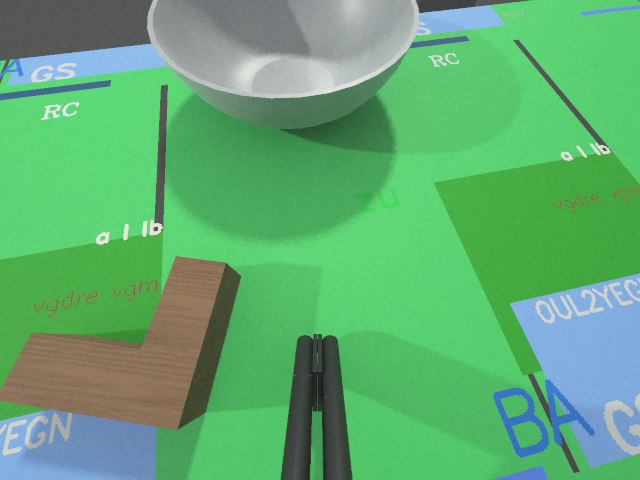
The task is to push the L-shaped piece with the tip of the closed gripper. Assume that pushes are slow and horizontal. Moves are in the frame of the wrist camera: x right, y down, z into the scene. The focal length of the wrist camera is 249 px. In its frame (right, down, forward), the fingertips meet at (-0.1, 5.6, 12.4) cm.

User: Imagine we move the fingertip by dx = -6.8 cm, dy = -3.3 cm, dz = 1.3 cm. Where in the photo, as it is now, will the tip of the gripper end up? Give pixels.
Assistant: (193, 282)

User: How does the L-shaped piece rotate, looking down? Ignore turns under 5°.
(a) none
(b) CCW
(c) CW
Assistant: b

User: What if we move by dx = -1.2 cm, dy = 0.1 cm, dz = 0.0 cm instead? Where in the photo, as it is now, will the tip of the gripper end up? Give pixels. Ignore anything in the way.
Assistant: (293, 354)

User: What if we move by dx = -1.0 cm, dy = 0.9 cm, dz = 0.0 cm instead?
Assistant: (296, 371)

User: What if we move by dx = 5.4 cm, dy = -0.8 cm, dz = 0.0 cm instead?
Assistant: (426, 335)

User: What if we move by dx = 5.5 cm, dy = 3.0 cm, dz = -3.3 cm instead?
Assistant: (469, 476)

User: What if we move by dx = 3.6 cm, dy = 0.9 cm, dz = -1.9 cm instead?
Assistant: (402, 394)

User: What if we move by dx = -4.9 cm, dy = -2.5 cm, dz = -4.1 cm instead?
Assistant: (167, 332)
